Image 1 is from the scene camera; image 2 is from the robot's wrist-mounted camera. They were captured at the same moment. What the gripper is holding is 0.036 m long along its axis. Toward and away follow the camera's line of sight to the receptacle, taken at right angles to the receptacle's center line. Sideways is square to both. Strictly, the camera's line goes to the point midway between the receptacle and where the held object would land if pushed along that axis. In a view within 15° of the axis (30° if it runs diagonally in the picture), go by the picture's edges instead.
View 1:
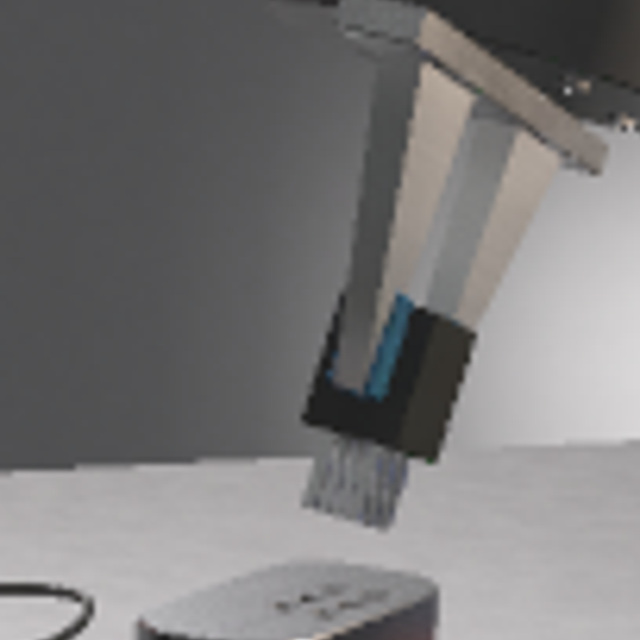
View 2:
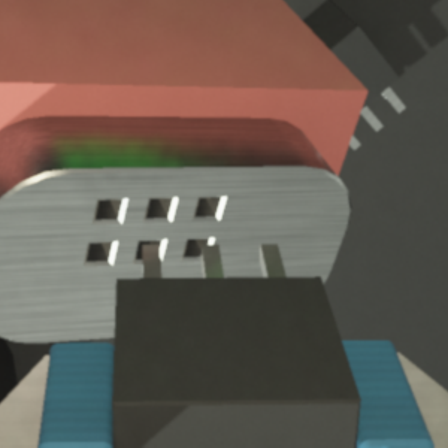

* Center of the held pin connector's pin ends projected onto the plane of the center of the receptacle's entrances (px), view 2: (174, 210)
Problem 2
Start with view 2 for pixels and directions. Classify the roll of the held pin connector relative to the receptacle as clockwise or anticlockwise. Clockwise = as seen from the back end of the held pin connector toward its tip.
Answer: Anticlockwise
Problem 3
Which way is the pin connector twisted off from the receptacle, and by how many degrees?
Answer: Counterclockwise, 10°
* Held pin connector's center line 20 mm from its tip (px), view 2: (221, 369)
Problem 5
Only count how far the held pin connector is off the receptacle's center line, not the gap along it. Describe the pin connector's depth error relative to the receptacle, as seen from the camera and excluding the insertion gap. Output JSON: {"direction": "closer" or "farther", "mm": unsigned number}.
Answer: {"direction": "closer", "mm": 2}
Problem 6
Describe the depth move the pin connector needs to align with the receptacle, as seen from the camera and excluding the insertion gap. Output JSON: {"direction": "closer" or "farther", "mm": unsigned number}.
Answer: {"direction": "farther", "mm": 2}
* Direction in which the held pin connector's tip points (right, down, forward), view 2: [0.00, -0.37, 0.93]
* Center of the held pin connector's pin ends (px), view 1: (345, 519)
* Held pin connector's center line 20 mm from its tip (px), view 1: (381, 404)
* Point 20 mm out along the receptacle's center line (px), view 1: (333, 485)
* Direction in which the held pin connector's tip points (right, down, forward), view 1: [-0.29, 0.95, 0.13]
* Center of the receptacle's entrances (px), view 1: (328, 601)
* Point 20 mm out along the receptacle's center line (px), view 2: (200, 324)
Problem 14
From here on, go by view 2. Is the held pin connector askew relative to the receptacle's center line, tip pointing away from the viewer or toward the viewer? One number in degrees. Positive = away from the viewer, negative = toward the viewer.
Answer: +16
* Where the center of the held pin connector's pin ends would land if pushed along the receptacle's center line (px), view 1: (341, 607)
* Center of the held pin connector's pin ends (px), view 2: (209, 277)
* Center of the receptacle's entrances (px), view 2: (155, 231)
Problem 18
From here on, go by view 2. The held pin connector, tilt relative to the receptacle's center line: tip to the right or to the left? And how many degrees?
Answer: 11° right
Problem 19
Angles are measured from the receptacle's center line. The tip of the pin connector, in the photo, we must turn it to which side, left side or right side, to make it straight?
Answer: left
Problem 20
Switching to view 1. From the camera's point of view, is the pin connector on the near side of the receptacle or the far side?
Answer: The near side.
